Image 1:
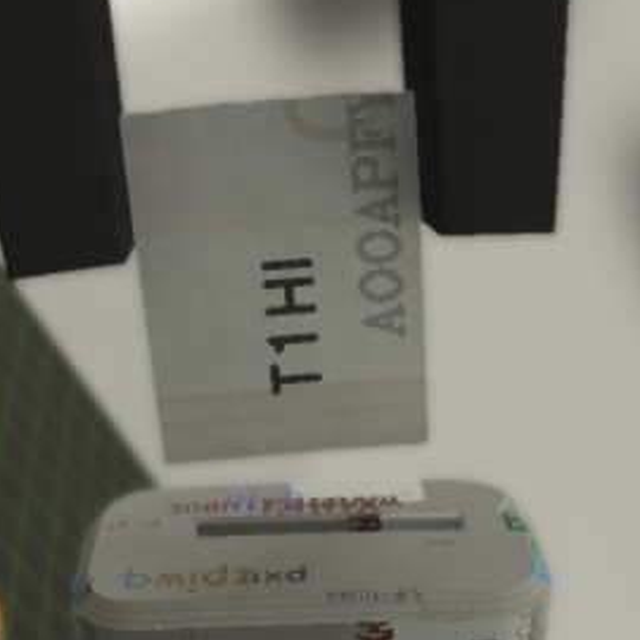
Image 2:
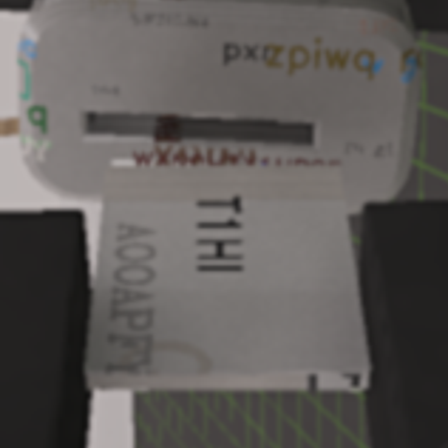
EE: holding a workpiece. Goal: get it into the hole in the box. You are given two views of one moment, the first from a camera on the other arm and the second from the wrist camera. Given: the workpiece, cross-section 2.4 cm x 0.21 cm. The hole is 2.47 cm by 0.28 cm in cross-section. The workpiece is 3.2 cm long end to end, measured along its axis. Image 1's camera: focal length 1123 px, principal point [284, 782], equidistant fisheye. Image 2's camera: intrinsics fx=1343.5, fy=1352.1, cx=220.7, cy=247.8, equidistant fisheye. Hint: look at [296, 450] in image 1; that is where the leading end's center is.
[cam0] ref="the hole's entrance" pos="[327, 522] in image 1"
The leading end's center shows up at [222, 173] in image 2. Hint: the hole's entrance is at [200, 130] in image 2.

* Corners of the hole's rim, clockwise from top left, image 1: [196, 520], [457, 513], [461, 527], [194, 535]
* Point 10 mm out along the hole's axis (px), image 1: [325, 425]
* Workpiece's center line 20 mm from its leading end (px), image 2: [225, 293]
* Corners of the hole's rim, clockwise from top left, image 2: [85, 113], [316, 124], [314, 147], [85, 136]
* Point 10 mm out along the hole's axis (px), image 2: [196, 173]
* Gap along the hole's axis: 6.9 mm
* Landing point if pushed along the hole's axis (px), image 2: [224, 143]
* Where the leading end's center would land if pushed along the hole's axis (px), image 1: [299, 516]
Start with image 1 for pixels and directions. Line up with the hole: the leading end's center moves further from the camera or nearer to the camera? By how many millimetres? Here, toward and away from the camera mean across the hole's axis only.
1.4 mm nearer
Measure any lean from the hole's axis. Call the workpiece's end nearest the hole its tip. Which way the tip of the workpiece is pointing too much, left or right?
It points too much to the right.
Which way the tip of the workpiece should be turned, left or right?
It should be turned to the left.
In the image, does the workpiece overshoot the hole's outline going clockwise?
No.
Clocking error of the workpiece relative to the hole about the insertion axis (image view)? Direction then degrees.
CCW 2.1 deg
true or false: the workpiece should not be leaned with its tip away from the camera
false
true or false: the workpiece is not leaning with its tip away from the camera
true
